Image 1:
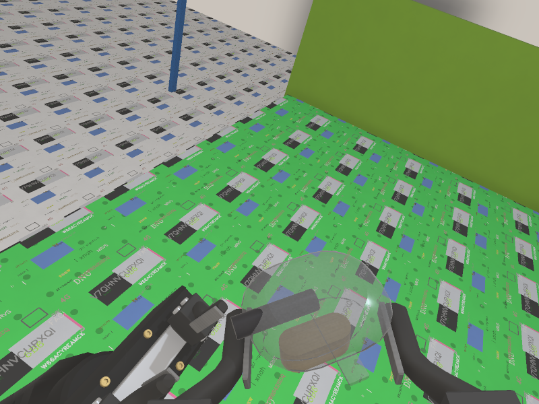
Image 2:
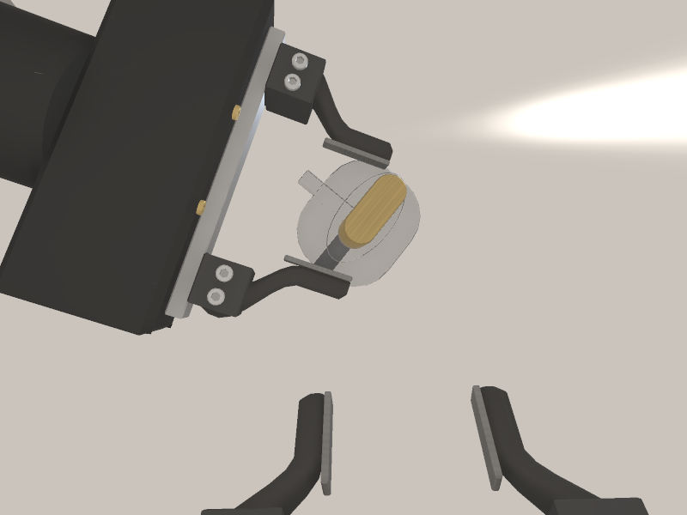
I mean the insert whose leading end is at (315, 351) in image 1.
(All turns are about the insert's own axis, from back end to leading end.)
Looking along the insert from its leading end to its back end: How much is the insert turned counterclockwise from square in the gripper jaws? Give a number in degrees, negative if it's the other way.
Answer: -21

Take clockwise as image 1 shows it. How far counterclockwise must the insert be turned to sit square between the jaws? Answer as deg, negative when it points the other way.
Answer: -21
